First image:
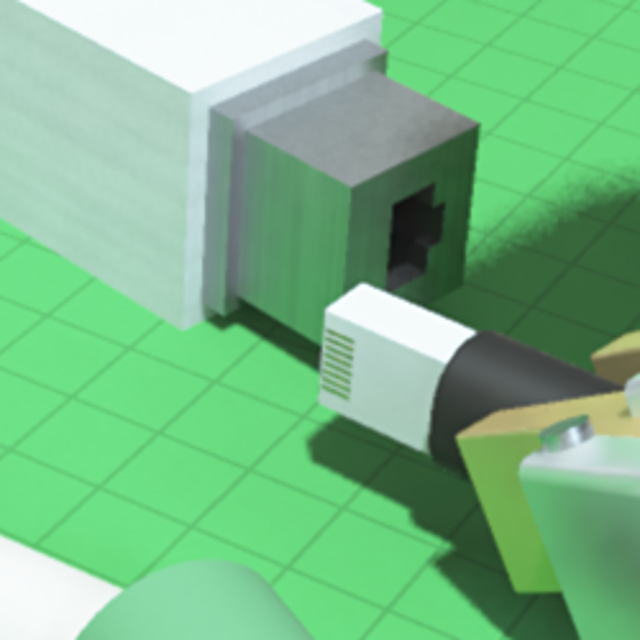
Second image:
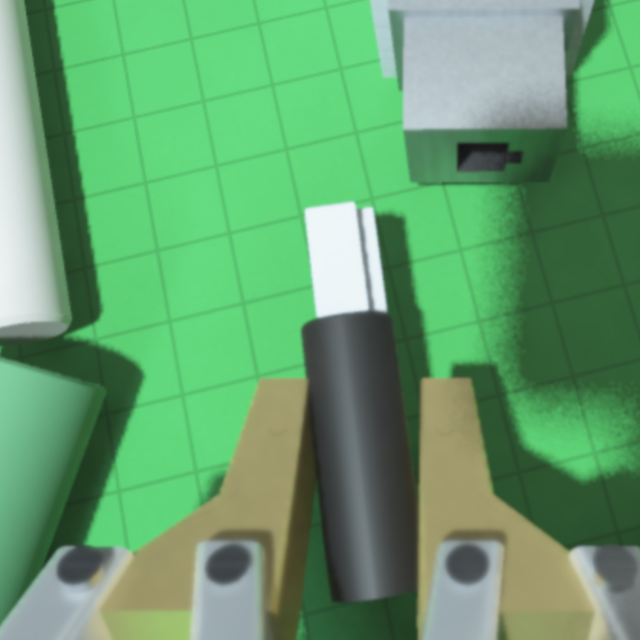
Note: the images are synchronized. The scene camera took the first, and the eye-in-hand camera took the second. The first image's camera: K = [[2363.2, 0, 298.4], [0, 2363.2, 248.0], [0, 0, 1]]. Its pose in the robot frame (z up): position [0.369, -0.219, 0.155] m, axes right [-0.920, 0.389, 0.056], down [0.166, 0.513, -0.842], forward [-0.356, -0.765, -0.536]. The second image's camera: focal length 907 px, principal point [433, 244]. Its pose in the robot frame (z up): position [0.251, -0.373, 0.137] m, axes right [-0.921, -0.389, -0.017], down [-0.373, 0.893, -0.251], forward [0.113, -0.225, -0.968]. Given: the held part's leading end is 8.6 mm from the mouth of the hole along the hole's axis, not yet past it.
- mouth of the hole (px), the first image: [409, 239]
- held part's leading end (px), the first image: [338, 342]
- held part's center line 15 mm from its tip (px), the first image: [460, 397]
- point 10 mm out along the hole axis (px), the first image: [477, 276]
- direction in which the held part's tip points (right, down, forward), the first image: [-0.81, -0.35, 0.47]
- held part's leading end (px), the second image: [334, 217]
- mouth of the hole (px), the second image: [481, 157]
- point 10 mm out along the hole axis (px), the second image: [482, 226]
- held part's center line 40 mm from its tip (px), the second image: [370, 514]
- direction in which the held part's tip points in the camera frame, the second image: [-0.14, -0.95, 0.26]
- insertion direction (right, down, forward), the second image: [0.00, -0.97, 0.25]
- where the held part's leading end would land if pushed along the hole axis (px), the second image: [335, 158]
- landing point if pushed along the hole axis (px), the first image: [279, 307]

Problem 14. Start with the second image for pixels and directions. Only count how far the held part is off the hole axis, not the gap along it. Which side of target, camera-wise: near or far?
Far.

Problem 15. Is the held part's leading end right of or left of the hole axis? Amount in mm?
left, 20.6 mm

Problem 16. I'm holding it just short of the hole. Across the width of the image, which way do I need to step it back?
To the right.

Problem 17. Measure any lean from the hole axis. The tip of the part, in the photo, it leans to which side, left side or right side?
left

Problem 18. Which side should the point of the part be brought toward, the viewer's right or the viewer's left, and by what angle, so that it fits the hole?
The viewer's right, 8°

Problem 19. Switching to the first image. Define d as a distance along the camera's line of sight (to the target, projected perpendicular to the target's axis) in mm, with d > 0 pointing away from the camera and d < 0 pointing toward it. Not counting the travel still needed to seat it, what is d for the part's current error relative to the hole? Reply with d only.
-15.7

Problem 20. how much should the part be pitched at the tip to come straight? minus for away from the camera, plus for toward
-6°

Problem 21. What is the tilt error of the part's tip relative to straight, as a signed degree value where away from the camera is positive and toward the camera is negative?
-6°
